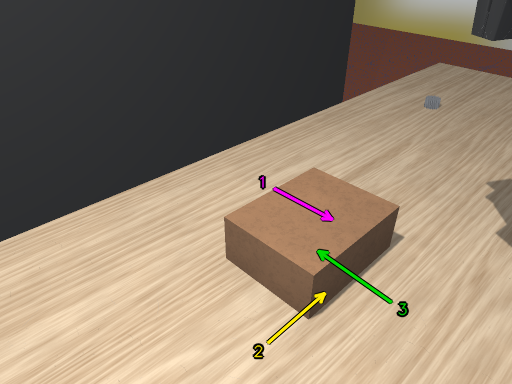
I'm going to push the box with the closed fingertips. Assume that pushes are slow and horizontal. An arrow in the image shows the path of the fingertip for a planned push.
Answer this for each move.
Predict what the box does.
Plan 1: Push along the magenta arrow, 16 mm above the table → It slides, and turns clockwise by about 35° (seen from above).
